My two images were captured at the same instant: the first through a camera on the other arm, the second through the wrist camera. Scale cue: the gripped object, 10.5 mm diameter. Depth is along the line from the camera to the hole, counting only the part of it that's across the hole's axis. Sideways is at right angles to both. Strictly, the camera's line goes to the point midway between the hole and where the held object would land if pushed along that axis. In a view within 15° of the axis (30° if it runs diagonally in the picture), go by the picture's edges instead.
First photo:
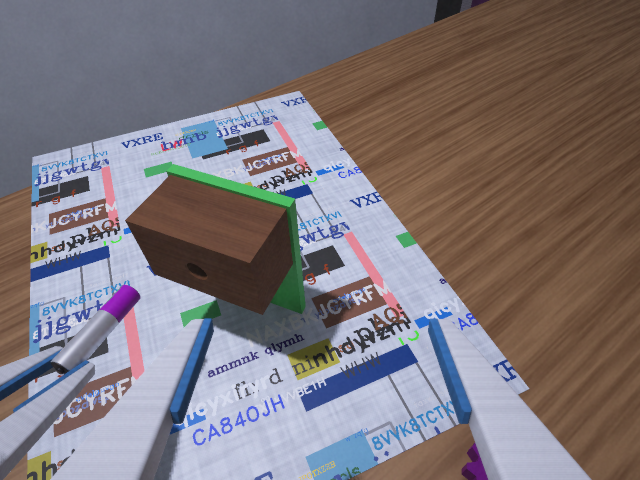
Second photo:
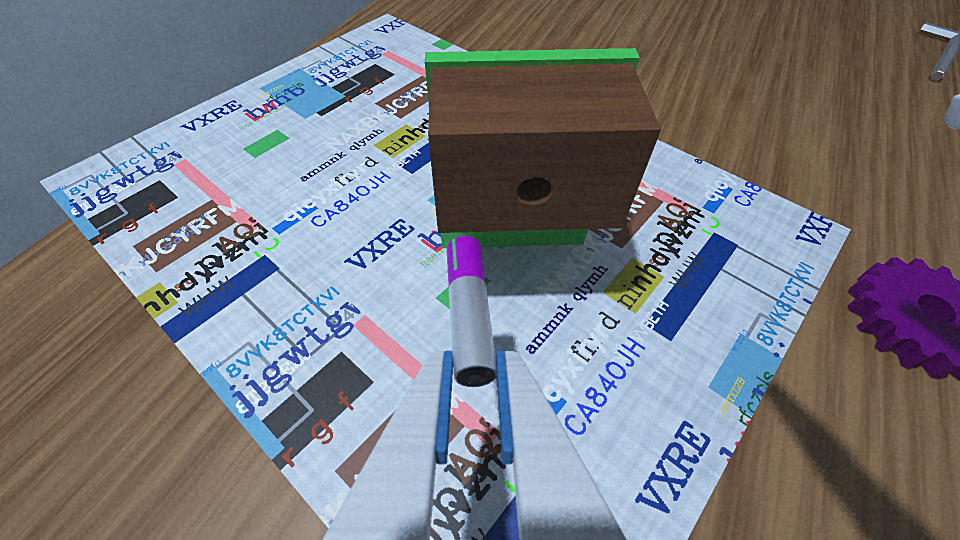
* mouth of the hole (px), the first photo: (196, 271)
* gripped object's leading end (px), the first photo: (131, 291)
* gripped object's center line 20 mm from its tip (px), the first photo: (102, 324)
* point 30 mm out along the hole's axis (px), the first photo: (158, 321)
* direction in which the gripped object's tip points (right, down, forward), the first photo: [0.35, -0.65, 0.68]
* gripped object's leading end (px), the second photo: (463, 247)
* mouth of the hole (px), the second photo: (534, 191)
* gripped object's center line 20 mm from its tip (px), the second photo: (468, 299)
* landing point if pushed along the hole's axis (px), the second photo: (462, 198)
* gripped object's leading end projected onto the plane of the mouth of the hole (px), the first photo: (158, 260)
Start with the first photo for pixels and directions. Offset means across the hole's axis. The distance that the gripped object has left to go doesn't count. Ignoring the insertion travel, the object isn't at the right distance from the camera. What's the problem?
It's too far from the camera.
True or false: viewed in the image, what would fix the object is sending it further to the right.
True
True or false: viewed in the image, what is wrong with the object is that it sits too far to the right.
False
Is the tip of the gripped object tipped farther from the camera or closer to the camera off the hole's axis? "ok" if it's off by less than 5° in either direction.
farther
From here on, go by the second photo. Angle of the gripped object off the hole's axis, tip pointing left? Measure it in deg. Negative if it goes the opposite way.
+3.5
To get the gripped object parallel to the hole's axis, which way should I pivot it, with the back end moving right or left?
left
